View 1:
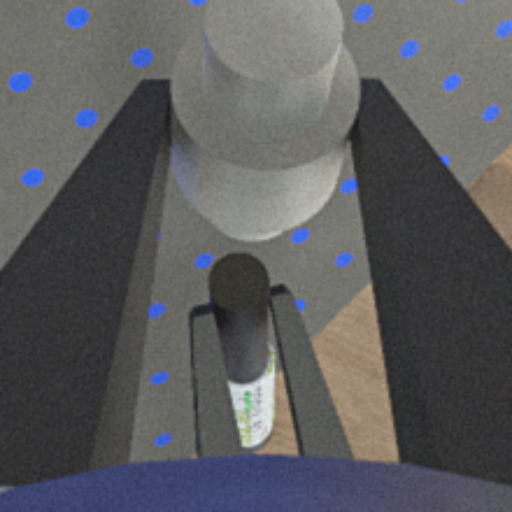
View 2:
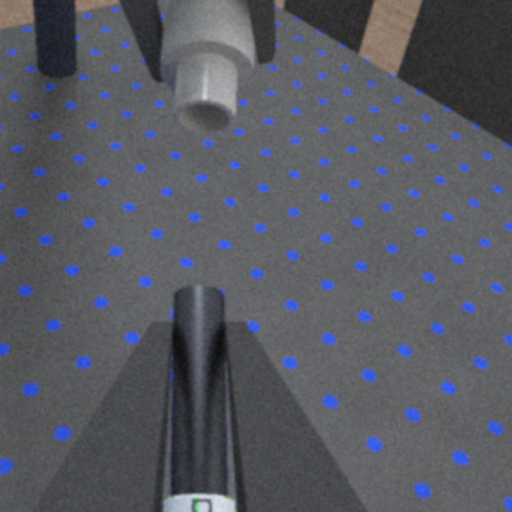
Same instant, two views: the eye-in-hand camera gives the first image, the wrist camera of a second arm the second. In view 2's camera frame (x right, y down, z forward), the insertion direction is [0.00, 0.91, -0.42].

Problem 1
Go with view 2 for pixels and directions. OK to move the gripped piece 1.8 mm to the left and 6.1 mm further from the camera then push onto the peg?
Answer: No. Tilt the gripped piece's back end 3° to the left and 4° further from the camera, pivoting on its leading end. Then make that move, and slide it straight on.
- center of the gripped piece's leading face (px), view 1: (250, 193)
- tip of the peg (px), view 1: (238, 281)
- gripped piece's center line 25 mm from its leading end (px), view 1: (259, 133)
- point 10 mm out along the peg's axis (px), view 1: (237, 263)
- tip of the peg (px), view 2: (198, 295)
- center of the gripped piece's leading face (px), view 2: (204, 119)
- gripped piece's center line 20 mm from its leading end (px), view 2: (207, 65)
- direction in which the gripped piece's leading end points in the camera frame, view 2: [-0.05, 0.93, -0.36]
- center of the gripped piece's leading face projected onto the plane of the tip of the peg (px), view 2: (205, 286)
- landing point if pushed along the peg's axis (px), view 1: (253, 304)

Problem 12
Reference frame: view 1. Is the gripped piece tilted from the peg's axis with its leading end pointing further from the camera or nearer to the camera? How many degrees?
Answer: 3° further

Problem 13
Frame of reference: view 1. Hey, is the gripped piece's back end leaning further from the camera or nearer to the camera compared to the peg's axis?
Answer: nearer
